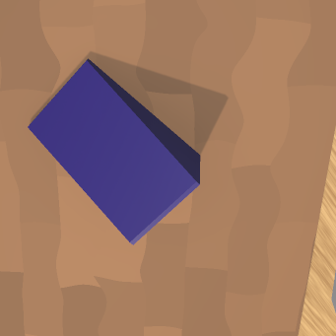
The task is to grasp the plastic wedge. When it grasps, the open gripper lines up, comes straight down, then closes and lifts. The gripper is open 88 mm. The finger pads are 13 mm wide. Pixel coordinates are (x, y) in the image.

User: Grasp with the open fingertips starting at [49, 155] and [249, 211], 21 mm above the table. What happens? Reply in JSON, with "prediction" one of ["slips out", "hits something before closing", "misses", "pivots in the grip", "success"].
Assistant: {"prediction": "slips out"}
